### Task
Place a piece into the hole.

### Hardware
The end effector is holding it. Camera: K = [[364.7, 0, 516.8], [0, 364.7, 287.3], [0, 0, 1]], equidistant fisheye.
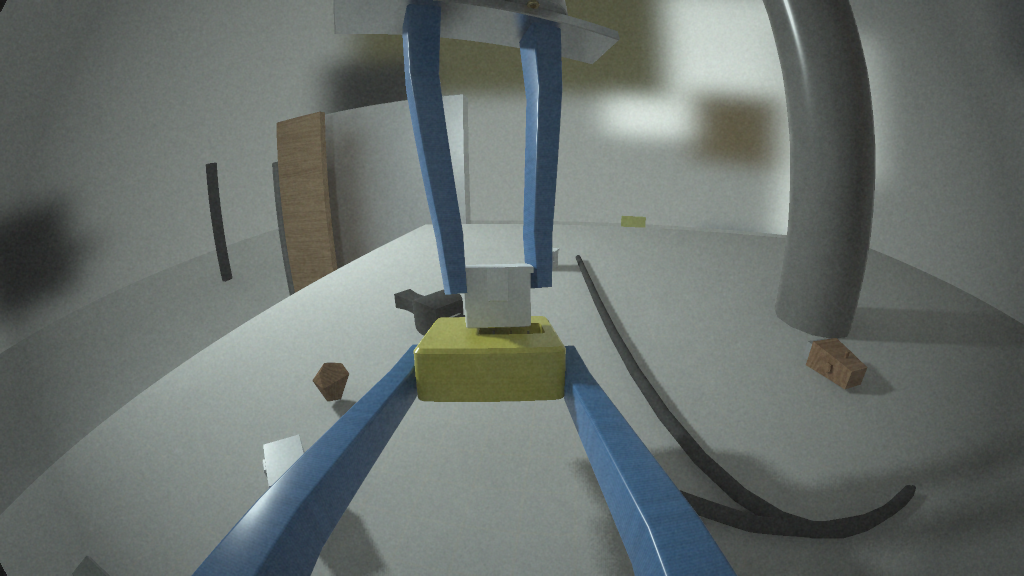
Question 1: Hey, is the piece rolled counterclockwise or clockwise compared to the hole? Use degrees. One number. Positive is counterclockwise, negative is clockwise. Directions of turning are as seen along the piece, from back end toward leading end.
+1

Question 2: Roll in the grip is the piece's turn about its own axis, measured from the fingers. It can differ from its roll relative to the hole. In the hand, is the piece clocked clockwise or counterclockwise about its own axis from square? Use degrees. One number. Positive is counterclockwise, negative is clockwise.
-18

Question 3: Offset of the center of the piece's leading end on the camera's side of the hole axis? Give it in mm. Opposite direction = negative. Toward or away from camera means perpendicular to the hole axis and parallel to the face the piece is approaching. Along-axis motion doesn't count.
+0.1

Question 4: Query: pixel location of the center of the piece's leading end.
(498, 322)

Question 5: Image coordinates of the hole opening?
(511, 328)

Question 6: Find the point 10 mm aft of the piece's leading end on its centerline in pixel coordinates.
(497, 293)

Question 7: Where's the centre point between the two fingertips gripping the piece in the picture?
(499, 290)

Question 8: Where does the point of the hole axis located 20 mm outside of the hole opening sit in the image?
(510, 269)

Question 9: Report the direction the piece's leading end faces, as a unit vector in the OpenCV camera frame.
[0.02, 0.99, 0.13]

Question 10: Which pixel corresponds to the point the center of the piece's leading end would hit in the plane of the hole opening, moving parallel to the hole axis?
(498, 328)
